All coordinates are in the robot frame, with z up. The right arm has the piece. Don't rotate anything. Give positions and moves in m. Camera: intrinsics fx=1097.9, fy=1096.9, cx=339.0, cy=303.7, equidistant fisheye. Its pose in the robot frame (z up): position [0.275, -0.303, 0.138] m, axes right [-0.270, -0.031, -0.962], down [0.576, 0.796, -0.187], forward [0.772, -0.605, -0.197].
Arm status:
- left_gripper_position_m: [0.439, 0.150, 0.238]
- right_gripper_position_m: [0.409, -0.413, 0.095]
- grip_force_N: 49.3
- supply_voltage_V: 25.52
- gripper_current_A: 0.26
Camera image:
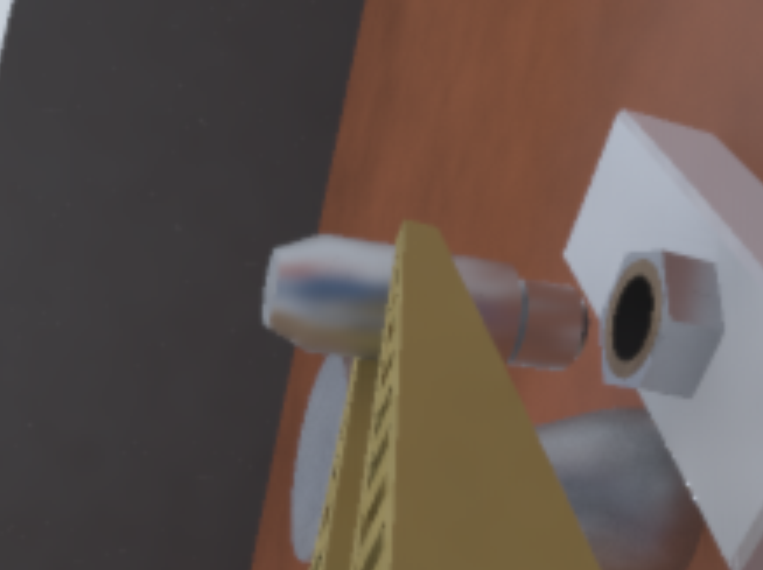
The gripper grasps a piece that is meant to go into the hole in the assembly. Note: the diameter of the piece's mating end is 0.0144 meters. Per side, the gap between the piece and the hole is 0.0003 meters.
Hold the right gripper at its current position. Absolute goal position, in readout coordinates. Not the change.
[0.409, -0.413, 0.095]
